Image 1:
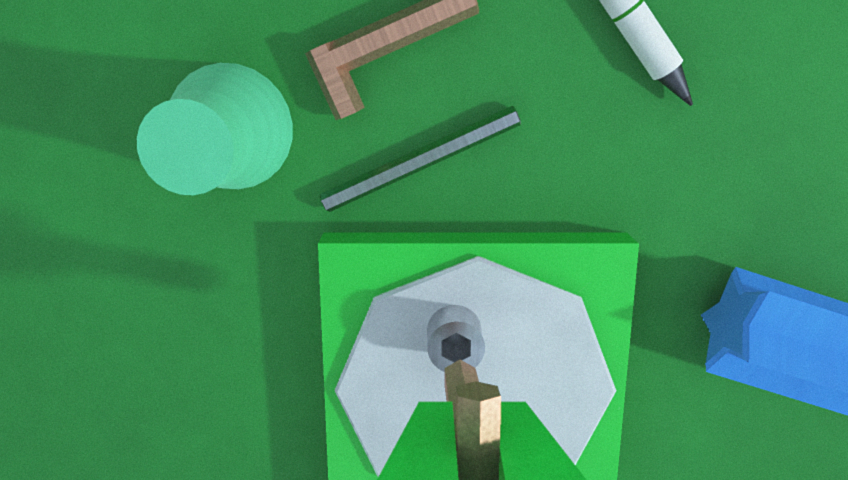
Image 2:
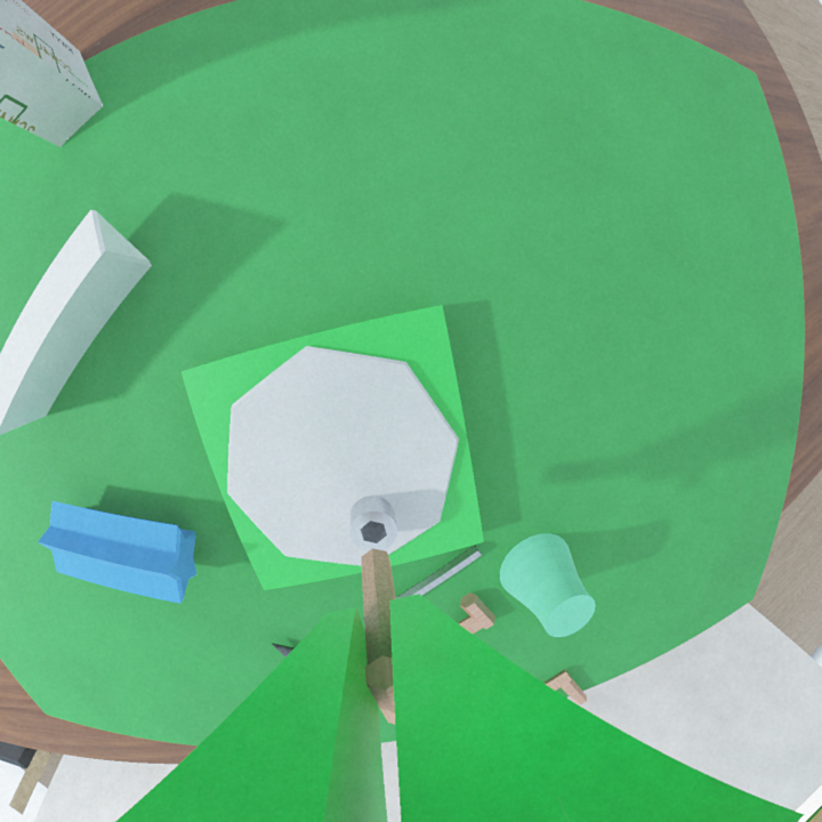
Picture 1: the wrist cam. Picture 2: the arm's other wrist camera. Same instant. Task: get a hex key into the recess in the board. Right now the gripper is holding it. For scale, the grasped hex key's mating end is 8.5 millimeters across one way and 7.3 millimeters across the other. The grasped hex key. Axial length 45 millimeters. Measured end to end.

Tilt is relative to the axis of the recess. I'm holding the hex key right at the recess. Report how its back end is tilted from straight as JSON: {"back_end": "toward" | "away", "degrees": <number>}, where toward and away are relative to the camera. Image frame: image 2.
{"back_end": "away", "degrees": 5}
